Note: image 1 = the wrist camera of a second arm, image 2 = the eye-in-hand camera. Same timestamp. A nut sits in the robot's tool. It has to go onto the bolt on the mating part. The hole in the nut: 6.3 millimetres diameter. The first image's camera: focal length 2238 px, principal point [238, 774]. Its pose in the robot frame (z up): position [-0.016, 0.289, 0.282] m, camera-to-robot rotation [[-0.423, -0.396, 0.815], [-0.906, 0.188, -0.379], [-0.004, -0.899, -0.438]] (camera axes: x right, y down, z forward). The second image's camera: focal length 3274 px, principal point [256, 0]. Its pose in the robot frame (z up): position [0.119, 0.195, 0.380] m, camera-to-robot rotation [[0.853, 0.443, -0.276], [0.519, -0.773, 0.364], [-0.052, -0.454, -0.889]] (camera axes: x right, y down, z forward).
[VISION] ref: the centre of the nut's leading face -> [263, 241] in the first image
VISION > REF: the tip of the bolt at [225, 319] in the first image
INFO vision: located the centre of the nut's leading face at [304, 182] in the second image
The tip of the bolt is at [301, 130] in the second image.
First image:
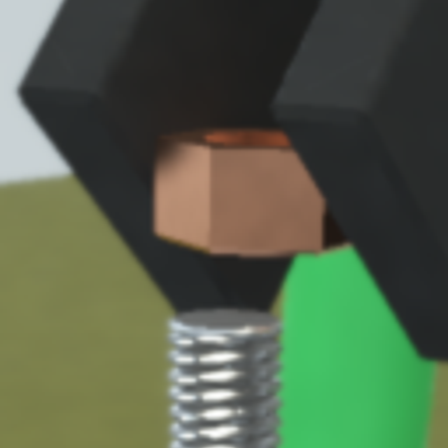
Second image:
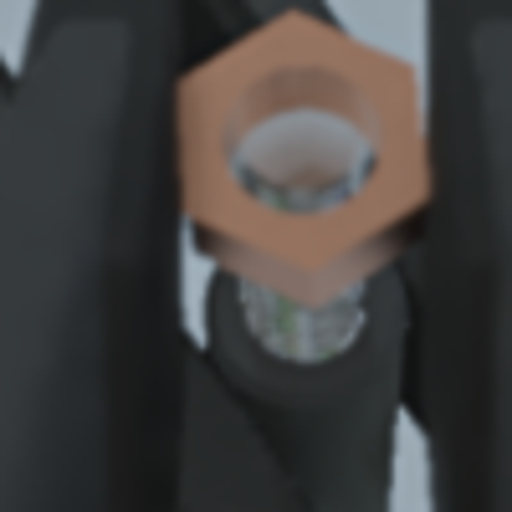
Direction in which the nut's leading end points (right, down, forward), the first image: [-0.02, 0.93, 0.37]
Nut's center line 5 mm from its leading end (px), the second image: [302, 140]
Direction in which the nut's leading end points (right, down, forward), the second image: [0.03, 0.39, 0.92]
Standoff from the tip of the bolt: 3.4 mm
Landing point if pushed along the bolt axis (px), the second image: [305, 211]
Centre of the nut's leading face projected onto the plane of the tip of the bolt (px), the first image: [263, 308]
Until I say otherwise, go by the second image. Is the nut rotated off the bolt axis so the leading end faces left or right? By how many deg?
Right, 1°
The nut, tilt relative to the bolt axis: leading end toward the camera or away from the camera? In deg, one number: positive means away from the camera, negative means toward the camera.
1
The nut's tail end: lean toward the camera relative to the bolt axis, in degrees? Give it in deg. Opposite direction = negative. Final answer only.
1
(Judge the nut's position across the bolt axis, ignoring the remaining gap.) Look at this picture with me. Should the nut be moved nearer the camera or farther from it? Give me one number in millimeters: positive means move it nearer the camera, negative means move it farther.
-3.7 mm
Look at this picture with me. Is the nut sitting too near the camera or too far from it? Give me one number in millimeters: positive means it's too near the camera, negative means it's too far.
+3.7 mm
